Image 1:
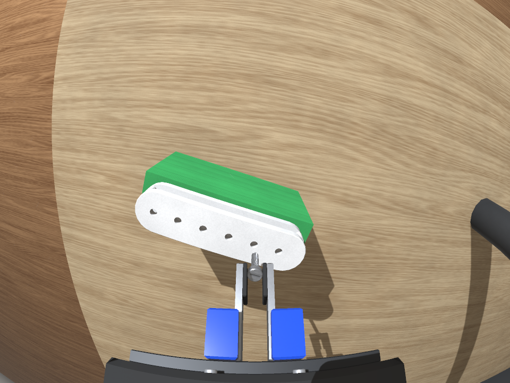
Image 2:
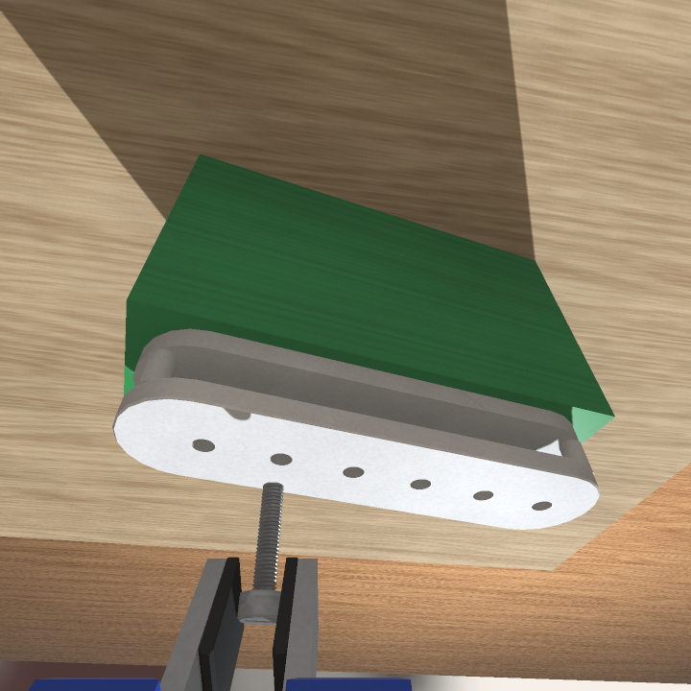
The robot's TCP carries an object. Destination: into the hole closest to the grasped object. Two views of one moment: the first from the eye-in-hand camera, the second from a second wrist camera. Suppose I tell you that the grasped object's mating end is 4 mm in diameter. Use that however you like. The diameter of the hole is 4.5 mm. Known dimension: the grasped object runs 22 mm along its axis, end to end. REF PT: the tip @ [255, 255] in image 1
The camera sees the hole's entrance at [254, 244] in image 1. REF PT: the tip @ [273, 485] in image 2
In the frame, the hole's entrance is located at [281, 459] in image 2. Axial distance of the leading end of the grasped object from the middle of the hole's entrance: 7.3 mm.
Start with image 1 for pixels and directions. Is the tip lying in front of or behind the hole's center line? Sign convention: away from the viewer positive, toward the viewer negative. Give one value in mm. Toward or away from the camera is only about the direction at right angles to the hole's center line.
3
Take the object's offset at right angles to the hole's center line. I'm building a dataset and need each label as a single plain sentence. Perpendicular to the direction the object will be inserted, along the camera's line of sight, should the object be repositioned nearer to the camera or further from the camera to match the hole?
It should be repositioned nearer to the camera.
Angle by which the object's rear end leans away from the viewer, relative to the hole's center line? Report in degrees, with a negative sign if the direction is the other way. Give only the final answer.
-7
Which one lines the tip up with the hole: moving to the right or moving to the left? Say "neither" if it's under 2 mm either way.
neither
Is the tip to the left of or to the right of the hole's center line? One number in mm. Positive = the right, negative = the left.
1
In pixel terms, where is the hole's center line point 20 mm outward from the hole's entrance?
[253, 264]
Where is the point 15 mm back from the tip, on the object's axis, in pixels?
[255, 268]
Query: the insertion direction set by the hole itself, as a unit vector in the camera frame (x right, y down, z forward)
[0.00, -0.33, 0.94]
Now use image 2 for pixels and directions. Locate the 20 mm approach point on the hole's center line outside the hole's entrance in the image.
[271, 561]
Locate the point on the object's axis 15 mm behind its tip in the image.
[265, 572]
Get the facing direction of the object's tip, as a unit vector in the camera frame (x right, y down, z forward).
[0.00, -0.78, 0.62]
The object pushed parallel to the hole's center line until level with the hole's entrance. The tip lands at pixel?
[277, 452]
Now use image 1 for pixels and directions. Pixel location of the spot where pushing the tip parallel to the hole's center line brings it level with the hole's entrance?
[255, 248]
